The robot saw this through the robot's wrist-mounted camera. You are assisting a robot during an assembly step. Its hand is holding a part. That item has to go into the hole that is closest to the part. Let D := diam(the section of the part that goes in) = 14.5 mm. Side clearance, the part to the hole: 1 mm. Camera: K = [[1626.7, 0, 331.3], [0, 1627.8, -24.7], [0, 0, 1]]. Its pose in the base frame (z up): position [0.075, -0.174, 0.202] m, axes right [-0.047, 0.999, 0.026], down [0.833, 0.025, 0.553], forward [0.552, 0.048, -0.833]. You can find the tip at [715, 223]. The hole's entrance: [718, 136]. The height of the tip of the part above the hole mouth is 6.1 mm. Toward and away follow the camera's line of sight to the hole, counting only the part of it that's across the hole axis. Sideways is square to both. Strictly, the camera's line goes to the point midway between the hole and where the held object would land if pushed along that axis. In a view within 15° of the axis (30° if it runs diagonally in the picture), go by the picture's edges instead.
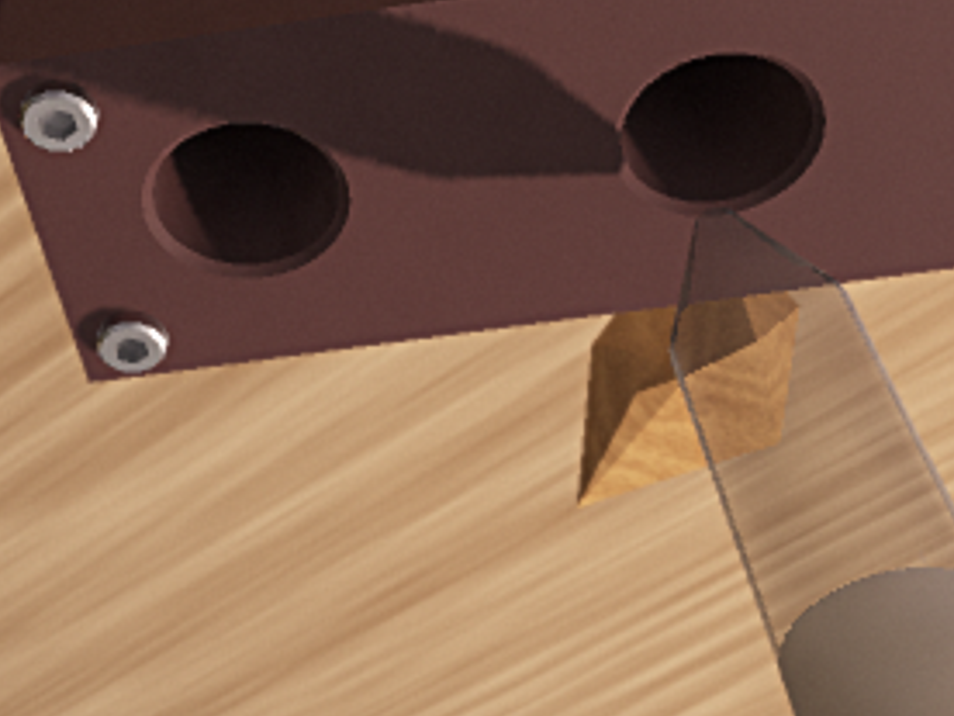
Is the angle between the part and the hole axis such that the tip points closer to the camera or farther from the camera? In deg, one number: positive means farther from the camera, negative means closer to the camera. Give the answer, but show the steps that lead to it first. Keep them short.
Tip at [715, 223]
30 mm back along its center line: [836, 511]
If it were straight, that would be at [812, 520]
The difference has a component of 2.0 px closer to the camera
At about 9.2 px/mm, that's 2.0 / 9.2 = 0.2 mm
Its back end leans asin(0.2 / 30) = 0° that way
Answer: 0

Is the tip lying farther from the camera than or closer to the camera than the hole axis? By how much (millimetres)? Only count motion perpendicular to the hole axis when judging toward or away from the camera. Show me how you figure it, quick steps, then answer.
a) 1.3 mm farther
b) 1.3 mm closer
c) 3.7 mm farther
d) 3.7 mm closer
Tip at [715, 223], hole at [718, 136]
Gap along the axis ≈ 6.1 mm
Pushed straight in, it lands at [699, 176]
Its miss has a component of 32.6 px farther from the camera
Scale that way ≈ 8.71 px/mm
Offset = 32.6 / 8.71 = 3.7 mm
Answer: c

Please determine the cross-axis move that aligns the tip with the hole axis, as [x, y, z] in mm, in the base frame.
[-4.5, 0.9, 0.0]

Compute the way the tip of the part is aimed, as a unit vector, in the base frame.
[0.03, -0.05, -1.00]

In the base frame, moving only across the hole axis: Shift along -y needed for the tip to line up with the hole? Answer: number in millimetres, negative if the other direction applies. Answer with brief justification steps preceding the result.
Move right ≈ 2.6 mm, along [-0.41, 0.91, 0.00]
Move farther from the camera ≈ -3.7 mm, along [0.91, 0.41, 0.00]
y: 2.6 × 0.91 + -3.7 × 0.41 = 0.8 mm
Answer: -0.8

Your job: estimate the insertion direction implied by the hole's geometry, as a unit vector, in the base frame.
[0.00, 0.00, -1.00]

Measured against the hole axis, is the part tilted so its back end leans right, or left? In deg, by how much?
right, 3°

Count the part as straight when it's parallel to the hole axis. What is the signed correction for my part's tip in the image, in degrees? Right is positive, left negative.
3°

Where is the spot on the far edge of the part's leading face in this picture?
[720, 238]

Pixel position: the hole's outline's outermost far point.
[740, 203]

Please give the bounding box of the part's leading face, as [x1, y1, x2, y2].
[694, 207, 736, 240]

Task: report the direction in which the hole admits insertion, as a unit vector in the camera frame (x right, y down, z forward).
[-0.03, -0.55, 0.83]

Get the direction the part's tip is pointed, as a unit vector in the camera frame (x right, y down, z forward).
[-0.08, -0.53, 0.85]
